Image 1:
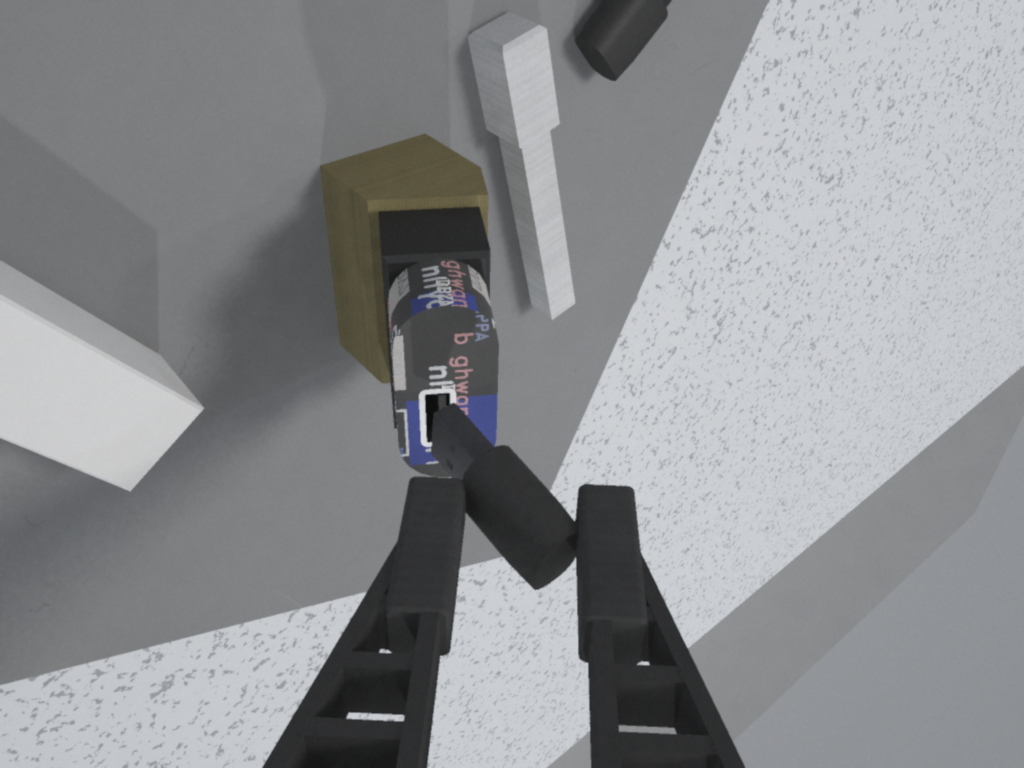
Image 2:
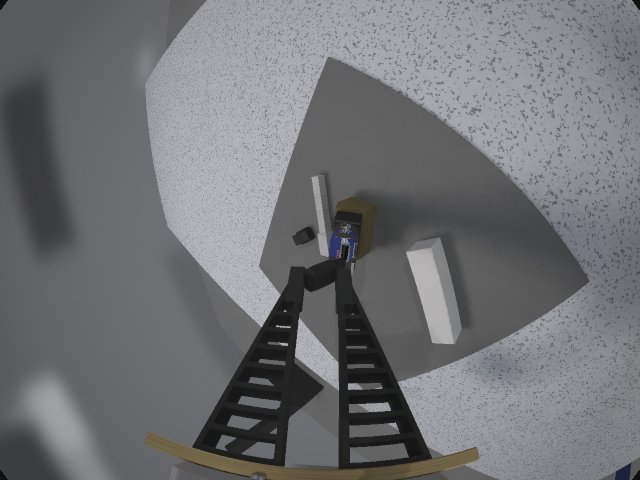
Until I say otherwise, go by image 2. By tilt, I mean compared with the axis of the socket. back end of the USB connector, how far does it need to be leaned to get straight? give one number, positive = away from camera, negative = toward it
+9°

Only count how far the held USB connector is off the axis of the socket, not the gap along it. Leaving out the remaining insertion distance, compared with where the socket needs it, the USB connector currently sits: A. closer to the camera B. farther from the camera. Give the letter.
B

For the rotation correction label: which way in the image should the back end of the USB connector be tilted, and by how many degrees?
Right, 31°

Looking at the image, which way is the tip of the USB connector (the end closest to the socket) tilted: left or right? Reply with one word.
right

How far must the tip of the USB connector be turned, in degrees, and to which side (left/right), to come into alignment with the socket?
31 degrees, left
